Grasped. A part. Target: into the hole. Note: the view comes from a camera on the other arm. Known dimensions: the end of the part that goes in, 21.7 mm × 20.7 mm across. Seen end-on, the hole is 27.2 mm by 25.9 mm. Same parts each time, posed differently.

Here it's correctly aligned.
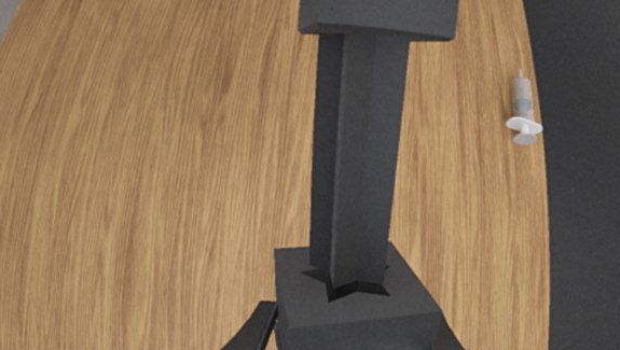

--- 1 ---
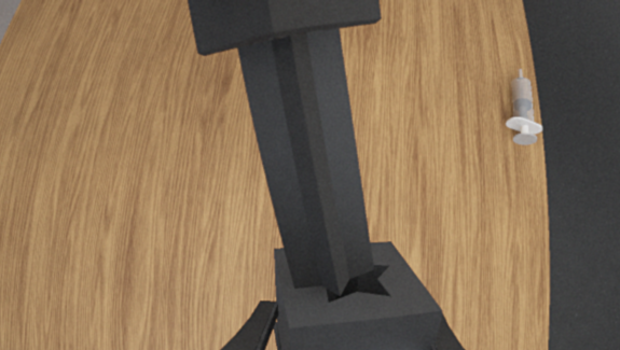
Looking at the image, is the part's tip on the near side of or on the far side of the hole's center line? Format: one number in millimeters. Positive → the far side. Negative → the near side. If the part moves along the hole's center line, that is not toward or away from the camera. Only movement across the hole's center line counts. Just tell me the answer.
-2.4

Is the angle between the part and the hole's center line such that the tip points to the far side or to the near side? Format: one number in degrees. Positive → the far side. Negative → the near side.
4

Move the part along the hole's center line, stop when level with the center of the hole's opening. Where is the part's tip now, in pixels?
[332, 280]

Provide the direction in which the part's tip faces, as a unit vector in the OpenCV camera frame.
[0.12, 0.84, 0.53]

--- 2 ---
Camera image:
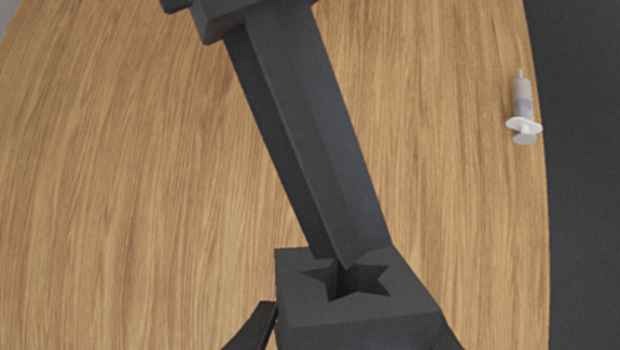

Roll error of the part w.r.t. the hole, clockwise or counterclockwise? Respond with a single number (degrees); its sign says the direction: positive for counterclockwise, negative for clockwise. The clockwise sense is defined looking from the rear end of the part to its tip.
9

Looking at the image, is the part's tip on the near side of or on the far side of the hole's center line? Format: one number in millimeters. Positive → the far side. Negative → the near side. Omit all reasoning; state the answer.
-2.3

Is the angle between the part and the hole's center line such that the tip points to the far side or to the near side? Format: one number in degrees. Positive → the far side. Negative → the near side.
2

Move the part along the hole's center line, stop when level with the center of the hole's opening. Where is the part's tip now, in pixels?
[352, 281]

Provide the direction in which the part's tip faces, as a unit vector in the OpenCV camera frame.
[0.30, 0.82, 0.49]

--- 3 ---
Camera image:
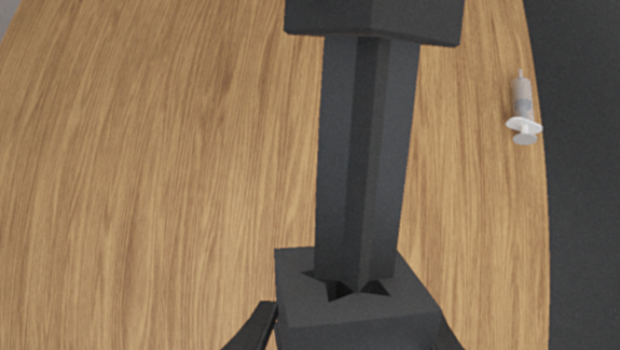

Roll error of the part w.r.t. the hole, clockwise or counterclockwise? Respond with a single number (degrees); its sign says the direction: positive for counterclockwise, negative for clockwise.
28

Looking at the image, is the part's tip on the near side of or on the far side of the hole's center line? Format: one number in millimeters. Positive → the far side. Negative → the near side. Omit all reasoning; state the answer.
-0.2

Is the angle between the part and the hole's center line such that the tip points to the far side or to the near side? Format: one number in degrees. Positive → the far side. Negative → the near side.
0

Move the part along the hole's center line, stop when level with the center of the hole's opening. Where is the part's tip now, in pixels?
[352, 277]

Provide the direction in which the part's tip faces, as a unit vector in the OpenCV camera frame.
[-0.08, 0.88, 0.47]

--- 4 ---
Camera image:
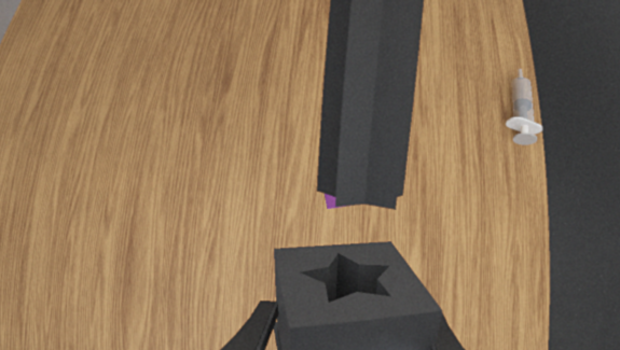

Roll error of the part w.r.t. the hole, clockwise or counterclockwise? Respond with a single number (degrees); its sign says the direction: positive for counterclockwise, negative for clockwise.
-10

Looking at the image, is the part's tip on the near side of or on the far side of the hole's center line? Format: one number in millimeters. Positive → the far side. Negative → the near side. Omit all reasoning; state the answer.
-5.4

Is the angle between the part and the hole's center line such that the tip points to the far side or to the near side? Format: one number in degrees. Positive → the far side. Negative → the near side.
-4

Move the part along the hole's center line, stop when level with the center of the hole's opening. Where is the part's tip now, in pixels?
[354, 287]

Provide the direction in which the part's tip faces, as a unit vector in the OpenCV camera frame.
[-0.09, 0.91, 0.40]

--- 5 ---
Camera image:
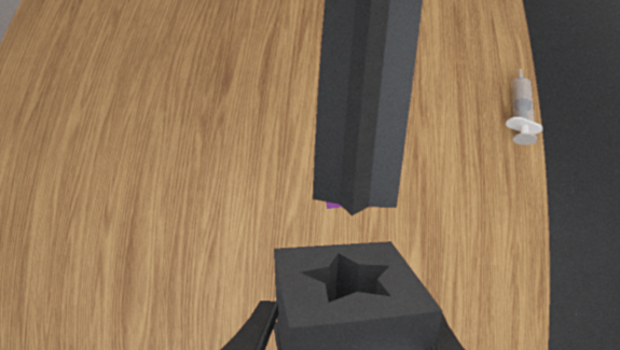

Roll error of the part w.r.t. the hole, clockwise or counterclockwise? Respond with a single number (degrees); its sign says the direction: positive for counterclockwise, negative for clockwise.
17

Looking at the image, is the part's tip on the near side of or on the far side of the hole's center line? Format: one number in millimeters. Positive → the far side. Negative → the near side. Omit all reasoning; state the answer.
3.2

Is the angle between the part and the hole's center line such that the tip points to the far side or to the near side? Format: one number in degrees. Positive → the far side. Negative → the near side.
2

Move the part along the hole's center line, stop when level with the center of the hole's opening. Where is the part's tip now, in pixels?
[350, 270]

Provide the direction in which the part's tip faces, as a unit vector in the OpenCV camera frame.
[-0.10, 0.86, 0.51]

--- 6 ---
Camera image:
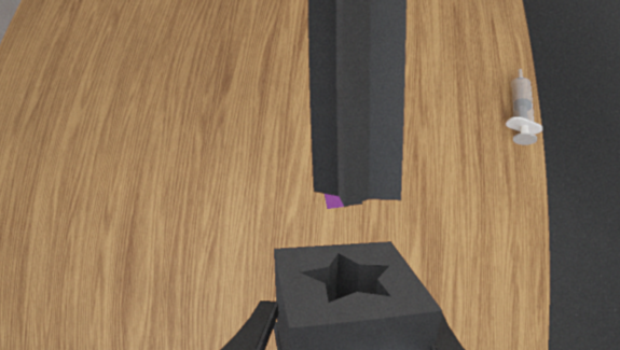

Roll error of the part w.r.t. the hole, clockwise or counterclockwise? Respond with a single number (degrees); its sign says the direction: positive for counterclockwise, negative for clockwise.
3

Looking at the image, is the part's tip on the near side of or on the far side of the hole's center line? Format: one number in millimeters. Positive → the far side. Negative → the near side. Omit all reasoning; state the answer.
-4.4

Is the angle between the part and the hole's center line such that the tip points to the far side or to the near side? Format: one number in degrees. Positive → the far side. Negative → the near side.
0

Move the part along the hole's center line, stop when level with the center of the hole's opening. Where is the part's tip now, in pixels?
[353, 285]

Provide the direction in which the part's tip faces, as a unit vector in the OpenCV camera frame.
[-0.01, 0.88, 0.48]
